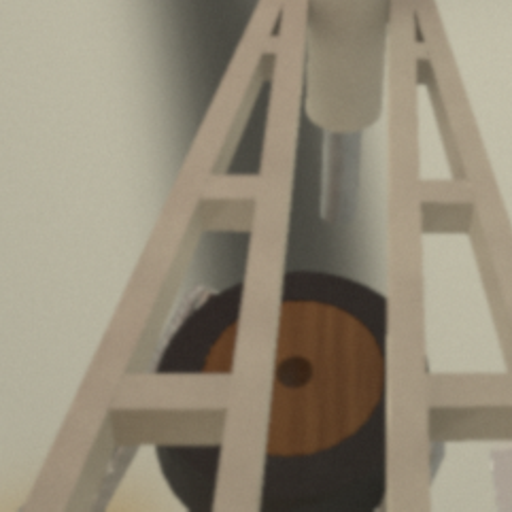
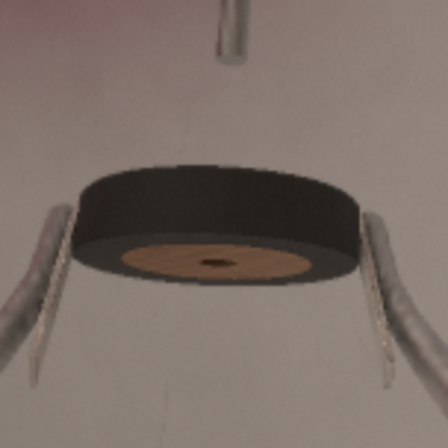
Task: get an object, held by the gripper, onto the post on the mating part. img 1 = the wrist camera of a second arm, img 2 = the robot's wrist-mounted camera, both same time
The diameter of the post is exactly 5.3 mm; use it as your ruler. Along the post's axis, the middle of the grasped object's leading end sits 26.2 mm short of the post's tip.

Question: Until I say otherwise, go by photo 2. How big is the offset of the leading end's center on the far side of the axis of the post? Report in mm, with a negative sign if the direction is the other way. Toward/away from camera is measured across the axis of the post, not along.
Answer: -8.7
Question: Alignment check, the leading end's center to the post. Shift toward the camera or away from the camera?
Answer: Away
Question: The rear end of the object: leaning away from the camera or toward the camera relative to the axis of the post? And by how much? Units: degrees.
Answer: 0.0 degrees
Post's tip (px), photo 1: (338,211)
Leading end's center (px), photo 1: (294,371)
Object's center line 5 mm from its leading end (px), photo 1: (293,393)
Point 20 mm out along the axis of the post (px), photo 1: (333,307)
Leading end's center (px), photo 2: (222,201)
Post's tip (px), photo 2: (231,60)
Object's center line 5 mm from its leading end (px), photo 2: (219,234)
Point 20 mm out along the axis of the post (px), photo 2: (224,176)
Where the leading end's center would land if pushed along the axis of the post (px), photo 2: (232,41)
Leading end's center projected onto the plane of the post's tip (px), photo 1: (298,245)
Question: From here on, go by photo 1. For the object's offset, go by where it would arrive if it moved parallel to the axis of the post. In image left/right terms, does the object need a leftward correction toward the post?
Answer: No
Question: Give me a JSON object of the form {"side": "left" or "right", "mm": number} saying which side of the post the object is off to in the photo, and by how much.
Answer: {"side": "left", "mm": 5.6}
